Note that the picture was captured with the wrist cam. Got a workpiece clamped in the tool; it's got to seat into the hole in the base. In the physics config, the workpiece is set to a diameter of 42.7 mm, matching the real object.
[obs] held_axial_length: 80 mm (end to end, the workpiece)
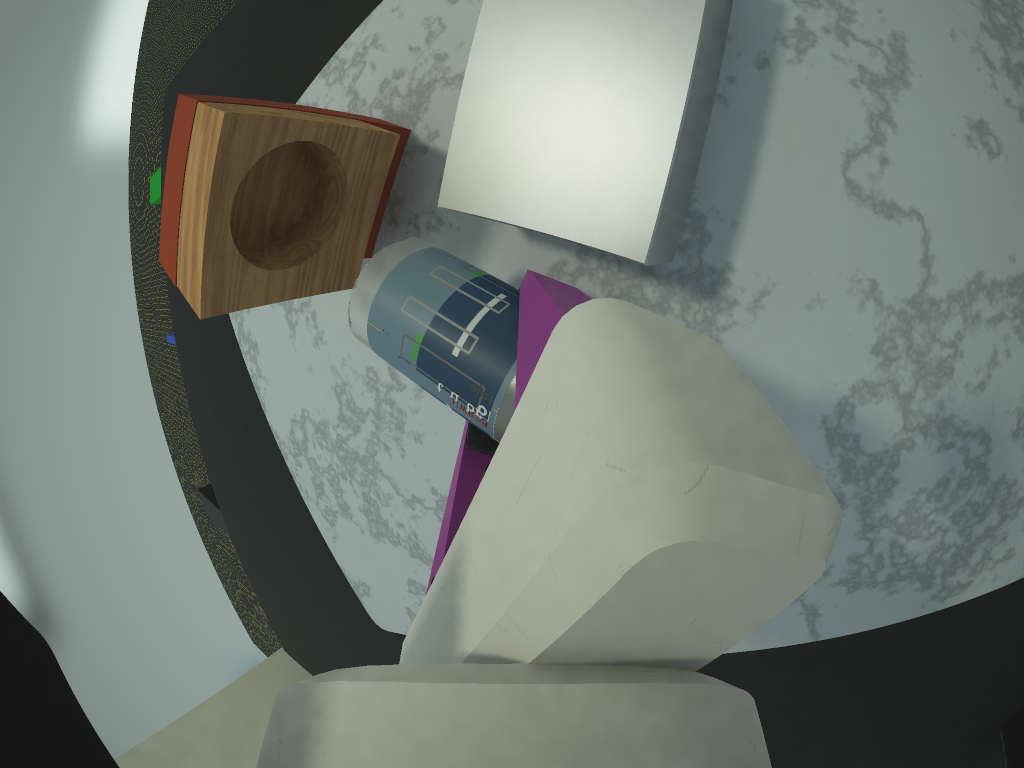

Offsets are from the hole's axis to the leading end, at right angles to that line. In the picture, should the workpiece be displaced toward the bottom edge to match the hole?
No

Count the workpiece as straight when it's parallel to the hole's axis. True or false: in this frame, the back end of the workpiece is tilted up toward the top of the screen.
True

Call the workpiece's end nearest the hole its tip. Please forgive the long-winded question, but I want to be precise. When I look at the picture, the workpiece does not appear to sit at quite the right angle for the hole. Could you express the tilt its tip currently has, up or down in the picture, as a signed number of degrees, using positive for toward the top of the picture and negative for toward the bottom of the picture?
-3°

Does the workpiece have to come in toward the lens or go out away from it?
in

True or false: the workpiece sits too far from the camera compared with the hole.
True

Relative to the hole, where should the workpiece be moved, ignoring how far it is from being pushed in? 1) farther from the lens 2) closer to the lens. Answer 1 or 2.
2
